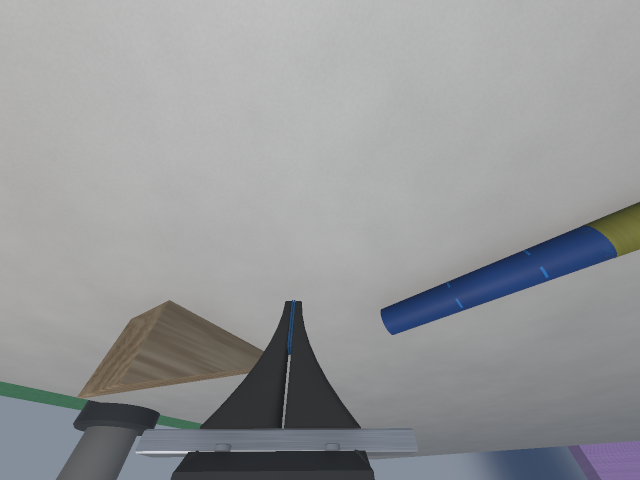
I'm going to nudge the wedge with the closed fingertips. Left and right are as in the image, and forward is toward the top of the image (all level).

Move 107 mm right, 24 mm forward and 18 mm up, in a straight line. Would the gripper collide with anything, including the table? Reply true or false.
false

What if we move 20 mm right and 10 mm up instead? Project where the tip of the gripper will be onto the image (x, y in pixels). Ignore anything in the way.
[332, 322]

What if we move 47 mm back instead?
[299, 344]

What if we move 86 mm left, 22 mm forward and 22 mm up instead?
[67, 324]
